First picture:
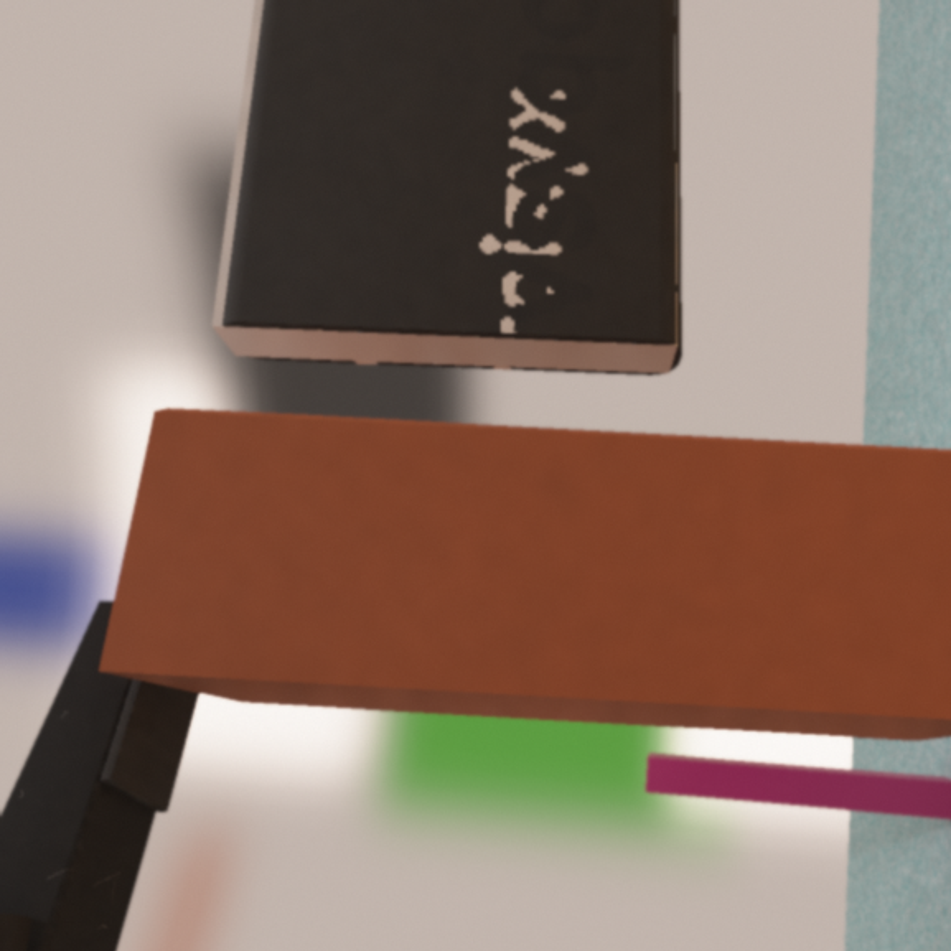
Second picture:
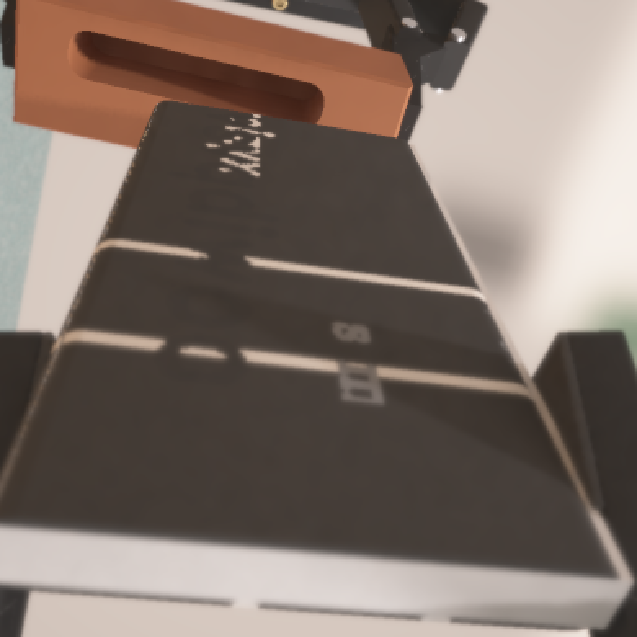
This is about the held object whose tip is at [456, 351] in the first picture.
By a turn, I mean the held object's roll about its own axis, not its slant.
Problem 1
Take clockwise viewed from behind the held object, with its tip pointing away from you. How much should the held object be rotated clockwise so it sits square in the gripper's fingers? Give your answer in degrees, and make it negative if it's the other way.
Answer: -10
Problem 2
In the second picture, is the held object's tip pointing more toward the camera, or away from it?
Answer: away
